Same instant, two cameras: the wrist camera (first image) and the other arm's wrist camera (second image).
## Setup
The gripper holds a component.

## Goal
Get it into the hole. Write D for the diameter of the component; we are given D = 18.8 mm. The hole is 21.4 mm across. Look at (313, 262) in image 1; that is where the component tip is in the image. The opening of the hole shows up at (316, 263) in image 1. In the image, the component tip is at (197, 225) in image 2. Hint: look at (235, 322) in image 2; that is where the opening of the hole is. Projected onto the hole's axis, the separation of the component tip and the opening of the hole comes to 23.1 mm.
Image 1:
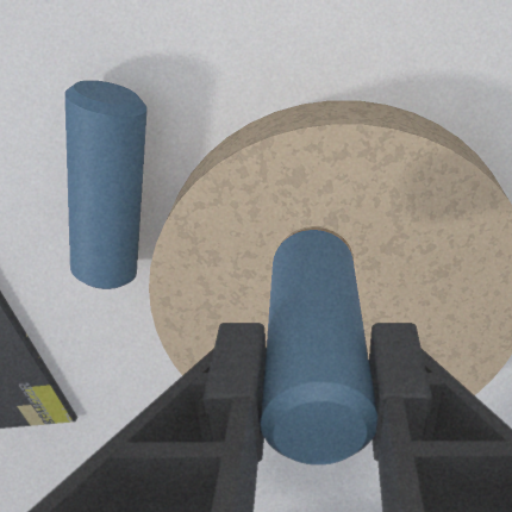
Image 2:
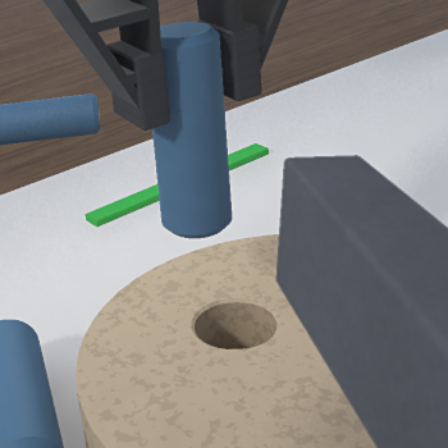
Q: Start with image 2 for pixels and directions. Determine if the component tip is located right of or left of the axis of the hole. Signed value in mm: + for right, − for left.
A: -7.5
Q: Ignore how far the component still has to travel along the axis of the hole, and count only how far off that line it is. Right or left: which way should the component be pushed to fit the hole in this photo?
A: It should be pushed to the right.
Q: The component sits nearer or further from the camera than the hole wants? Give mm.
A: Further, 11.8 mm.
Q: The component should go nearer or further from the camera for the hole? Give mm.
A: Nearer, 11.8 mm.
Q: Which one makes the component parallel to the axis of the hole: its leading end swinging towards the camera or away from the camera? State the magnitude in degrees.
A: away, 2°
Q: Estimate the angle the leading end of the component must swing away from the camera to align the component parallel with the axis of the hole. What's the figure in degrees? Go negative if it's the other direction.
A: 2
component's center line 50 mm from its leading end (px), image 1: (319, 416)
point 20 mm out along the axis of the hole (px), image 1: (315, 304)
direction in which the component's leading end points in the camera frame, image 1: [-0.05, -0.63, 0.77]
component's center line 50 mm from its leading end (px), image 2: (181, 45)
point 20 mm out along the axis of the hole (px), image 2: (229, 256)
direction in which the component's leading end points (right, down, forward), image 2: [0.13, 0.94, 0.33]
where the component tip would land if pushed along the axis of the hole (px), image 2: (204, 299)
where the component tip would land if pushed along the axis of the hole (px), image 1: (313, 217)
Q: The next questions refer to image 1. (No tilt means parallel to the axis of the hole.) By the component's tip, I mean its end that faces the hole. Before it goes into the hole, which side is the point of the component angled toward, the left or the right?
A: It's angled toward the left.
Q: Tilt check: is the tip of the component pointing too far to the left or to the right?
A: left
